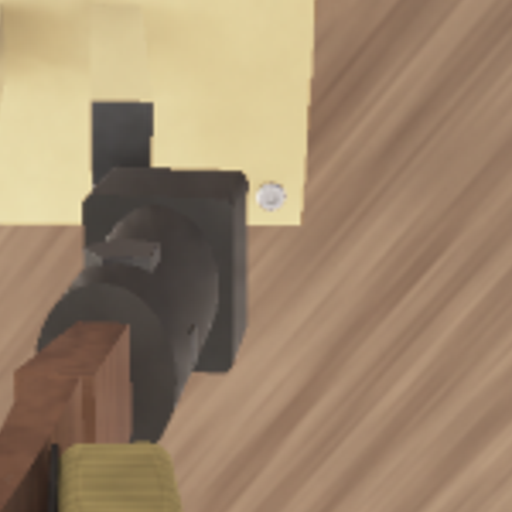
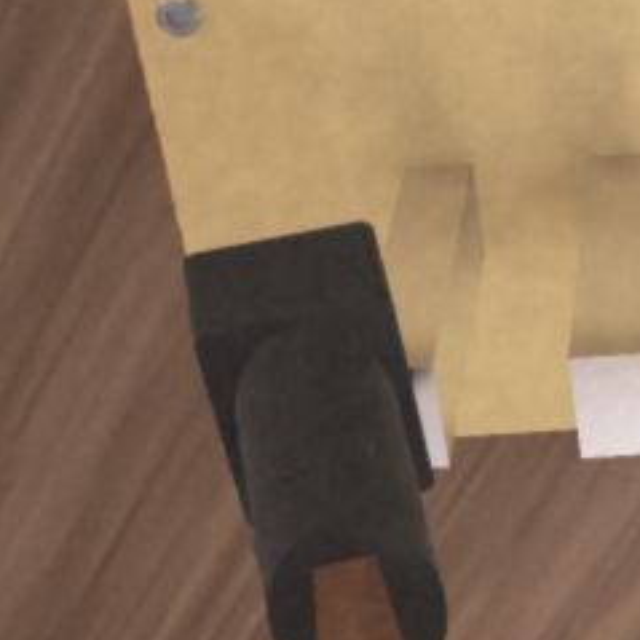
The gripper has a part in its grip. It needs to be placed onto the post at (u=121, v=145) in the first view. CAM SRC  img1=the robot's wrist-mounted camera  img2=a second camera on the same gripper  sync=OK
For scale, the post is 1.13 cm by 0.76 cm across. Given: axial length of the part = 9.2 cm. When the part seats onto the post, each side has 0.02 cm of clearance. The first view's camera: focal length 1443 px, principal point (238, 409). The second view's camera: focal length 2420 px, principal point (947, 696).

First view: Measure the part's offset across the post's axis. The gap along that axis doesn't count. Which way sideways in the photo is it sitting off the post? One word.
right
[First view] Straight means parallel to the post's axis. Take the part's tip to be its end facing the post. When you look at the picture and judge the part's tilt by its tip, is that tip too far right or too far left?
The tip is too far right.
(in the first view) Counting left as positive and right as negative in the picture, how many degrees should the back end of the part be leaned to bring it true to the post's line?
-12°
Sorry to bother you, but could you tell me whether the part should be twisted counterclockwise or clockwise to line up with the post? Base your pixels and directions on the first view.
Clockwise
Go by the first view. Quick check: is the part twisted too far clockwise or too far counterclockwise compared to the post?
counterclockwise
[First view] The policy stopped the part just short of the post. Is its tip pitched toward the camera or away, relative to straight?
Its tip is pitched away from the camera.
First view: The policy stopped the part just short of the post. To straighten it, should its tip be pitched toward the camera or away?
Its tip should be pitched toward the camera.
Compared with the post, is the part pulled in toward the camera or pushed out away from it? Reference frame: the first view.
Pushed out
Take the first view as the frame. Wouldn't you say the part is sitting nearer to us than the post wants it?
No
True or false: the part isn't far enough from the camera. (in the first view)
False
